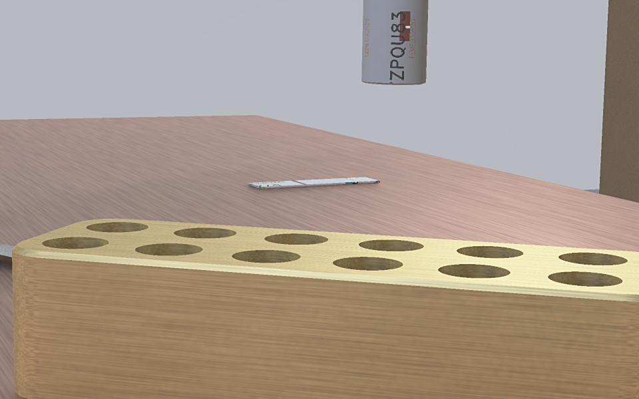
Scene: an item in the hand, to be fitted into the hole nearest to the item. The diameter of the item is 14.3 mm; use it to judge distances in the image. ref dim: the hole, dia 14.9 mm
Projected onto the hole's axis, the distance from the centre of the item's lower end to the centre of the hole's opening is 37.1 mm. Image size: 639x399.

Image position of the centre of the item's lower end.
[393, 83]

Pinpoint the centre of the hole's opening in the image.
[391, 245]

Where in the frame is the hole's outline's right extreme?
[423, 246]

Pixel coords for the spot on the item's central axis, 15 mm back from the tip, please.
[395, 14]

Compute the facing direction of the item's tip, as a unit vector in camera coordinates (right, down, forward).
[-0.02, 0.99, 0.15]

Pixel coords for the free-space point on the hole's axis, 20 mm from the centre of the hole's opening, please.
[393, 158]

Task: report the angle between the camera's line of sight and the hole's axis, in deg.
79.6°

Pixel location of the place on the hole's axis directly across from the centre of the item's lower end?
[395, 82]

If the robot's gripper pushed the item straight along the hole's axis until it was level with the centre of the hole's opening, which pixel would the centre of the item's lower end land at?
[389, 248]
